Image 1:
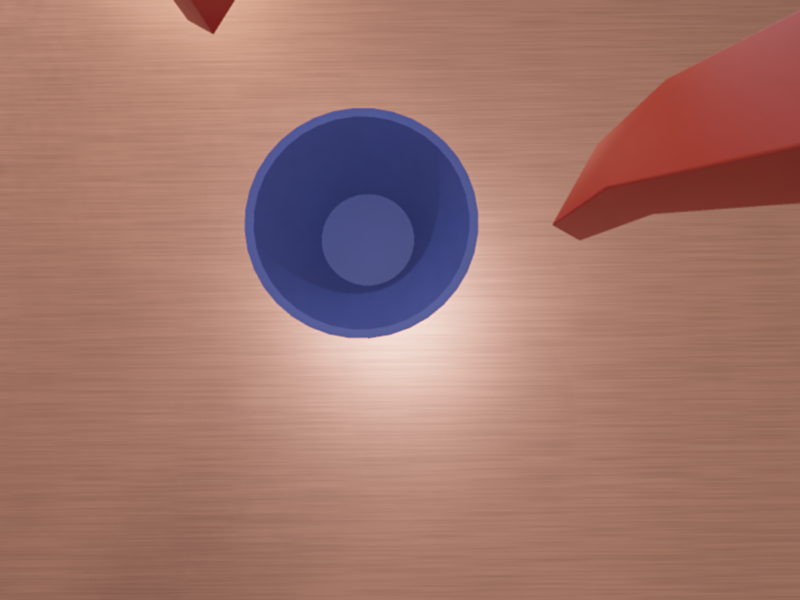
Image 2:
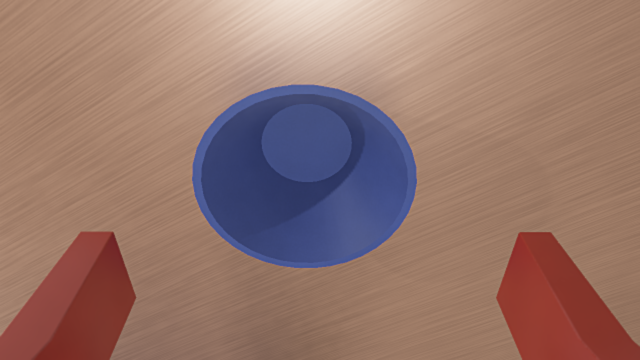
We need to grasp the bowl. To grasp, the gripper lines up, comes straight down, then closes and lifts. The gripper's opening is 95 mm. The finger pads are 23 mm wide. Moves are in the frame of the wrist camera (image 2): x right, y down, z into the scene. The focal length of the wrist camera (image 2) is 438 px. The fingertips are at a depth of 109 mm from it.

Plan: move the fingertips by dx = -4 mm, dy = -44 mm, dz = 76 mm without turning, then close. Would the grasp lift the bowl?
Yes.

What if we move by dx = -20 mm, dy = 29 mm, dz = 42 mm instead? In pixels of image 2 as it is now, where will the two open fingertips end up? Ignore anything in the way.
(122, 325) and (397, 325)

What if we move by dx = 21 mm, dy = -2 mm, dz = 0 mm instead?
(208, 257) and (588, 257)

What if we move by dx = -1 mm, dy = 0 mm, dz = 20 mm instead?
(152, 253) and (475, 254)
